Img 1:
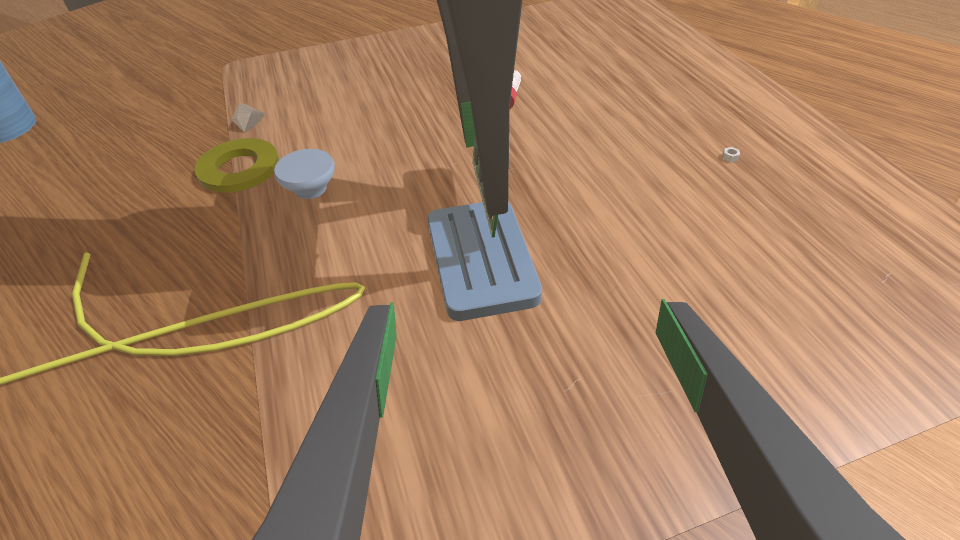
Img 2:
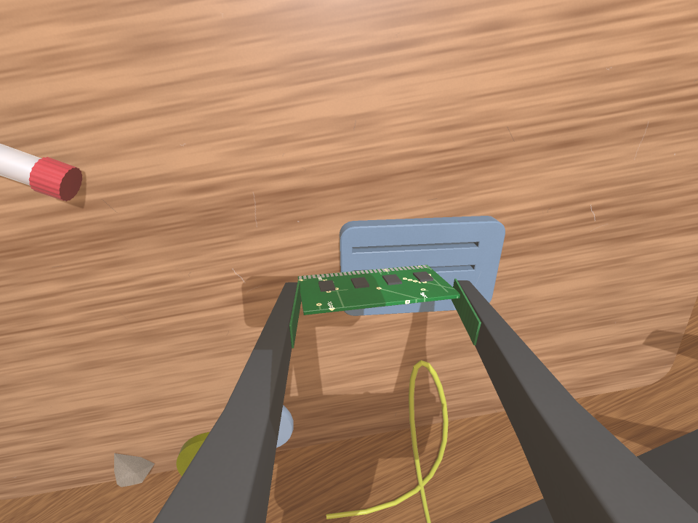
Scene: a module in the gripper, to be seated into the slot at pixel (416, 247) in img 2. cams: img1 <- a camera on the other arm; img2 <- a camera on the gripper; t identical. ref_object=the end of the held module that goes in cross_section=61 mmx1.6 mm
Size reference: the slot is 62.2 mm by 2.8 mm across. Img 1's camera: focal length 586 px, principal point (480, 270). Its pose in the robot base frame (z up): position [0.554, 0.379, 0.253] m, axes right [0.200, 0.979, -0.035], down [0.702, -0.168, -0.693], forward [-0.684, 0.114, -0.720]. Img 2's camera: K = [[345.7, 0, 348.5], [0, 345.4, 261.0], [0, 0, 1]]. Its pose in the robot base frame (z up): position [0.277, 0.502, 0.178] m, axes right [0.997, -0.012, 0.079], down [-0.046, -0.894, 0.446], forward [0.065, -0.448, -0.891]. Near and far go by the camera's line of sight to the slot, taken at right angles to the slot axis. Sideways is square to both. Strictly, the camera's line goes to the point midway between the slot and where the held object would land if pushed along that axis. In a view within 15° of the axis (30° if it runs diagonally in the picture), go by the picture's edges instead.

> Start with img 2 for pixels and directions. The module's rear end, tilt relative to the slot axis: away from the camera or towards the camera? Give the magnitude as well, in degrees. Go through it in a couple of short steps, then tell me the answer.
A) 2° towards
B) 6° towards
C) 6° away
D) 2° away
Leading end at (364, 271)
30 mm back along its center line: (383, 301)
If it were straight, that would be at (374, 308)
The difference has a component of 2.8 px towards the camera
At about 2.18 px/mm, that's 2.8 / 2.18 = 1.3 mm
Its rear end leans asin(1.3 / 30) = 2° that way, so its leading end points away from the camera
Final answer: A
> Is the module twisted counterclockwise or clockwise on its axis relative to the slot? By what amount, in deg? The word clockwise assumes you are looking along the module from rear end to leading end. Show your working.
Across its leading end, its midline runs from (300, 277) to (424, 266)
Matched to the slot, that would run from (300, 278) to (425, 265)
So it's rolled about 1° clockwise
Final answer: 1° clockwise
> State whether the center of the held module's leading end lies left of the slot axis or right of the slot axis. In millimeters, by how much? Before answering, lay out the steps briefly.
Leading end at (364, 271), slot at (416, 247)
Gap along the axis ≈ 11.2 mm
Pushed straight in, it lands at (361, 260)
Its miss has a component of 55.4 px left
Scale that way ≈ 2.07 px/mm
Offset = 55.4 / 2.07 = 26.8 mm
Final answer: 26.8 mm left
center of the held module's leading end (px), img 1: (482, 198)
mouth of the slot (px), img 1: (503, 241)
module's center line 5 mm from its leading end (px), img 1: (483, 191)
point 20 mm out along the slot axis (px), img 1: (503, 214)
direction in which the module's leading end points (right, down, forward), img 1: [-0.09, 0.61, 0.78]
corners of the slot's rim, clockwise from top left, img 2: (352, 247), (479, 242), (478, 247), (352, 253)
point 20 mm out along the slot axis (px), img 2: (428, 266)
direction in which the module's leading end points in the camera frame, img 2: [-0.20, -0.35, 0.92]
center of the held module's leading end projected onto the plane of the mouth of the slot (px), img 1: (483, 212)
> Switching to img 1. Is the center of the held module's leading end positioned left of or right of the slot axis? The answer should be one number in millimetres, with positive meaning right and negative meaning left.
-11.0
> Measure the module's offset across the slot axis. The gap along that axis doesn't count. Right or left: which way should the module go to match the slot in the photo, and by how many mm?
Right, 11.0 mm
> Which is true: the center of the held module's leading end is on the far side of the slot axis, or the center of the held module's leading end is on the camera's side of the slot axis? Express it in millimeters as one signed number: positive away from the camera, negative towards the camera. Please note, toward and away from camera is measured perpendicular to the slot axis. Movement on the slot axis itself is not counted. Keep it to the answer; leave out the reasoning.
24.9
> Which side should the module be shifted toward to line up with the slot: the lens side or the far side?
the lens side
